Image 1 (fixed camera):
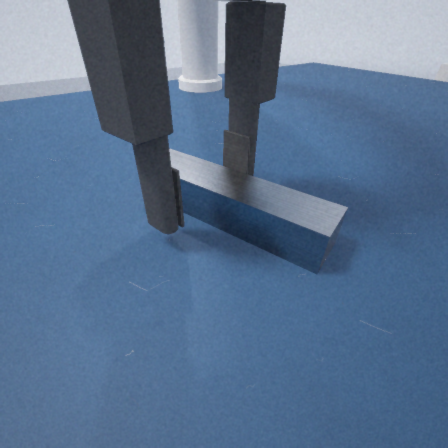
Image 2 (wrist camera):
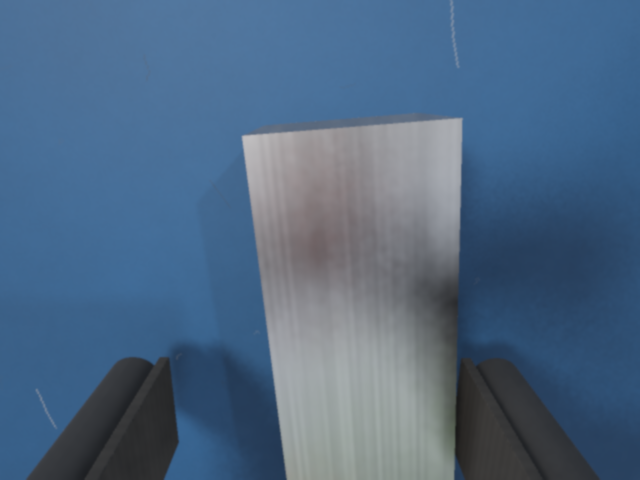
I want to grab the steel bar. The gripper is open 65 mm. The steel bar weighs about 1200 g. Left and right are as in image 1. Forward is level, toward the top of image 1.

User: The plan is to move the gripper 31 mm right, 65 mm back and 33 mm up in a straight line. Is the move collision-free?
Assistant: No.
